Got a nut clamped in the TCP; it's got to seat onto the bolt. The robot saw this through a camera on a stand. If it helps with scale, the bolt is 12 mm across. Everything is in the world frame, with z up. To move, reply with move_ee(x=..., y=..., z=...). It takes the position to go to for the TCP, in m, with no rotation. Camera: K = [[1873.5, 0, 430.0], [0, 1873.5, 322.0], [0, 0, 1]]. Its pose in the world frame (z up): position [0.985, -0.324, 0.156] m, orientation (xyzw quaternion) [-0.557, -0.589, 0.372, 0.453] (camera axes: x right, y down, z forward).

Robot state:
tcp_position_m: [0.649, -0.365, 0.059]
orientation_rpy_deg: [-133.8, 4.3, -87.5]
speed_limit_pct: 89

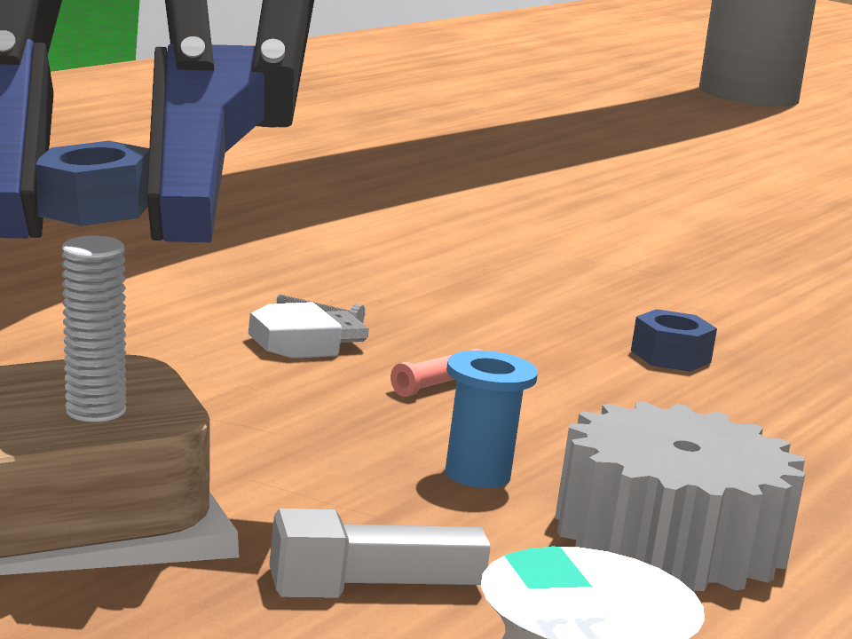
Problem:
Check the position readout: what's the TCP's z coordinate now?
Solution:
0.059

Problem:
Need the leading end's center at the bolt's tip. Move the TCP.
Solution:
move_ee(x=0.649, y=-0.365, z=0.052)
